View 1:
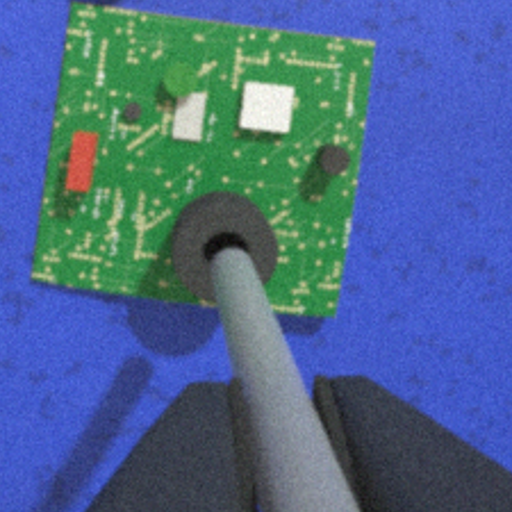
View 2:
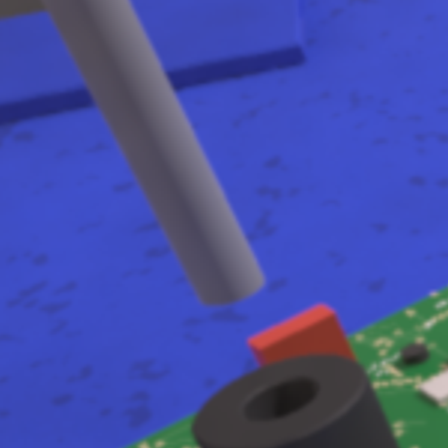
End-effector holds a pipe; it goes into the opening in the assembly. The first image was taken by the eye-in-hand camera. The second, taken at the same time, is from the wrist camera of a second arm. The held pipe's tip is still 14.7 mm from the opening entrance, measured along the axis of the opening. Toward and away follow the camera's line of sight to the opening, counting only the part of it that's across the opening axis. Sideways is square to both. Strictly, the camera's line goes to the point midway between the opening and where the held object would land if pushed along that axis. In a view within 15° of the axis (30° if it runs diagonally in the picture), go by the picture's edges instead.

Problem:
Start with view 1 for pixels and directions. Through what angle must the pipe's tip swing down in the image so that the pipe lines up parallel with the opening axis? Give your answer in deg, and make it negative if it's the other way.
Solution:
+1

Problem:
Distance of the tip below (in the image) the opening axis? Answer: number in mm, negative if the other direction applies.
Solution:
-0.6

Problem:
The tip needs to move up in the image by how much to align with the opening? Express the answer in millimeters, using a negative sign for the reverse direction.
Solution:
-0.6
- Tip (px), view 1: (231, 268)
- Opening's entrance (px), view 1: (225, 253)
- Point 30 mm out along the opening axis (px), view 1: (238, 294)
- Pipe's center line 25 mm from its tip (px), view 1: (245, 311)
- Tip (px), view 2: (232, 289)
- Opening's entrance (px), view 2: (279, 398)
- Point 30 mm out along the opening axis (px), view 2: (167, 168)
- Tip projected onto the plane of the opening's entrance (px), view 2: (283, 396)
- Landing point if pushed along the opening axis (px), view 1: (225, 250)
